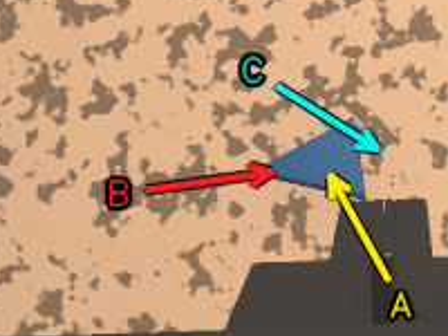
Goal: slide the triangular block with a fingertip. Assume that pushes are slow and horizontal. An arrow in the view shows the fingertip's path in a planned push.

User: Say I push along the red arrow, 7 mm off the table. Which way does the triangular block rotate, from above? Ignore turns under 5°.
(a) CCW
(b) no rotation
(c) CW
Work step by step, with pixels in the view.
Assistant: The push goes from (148, 190) to (270, 172).
In the view, it goes mostly right.
The center of mass is at (326, 164).
The push's line passes through the center of mass.
Pushing right, through the center of mass, slides it with almost no turn.
Answer: b
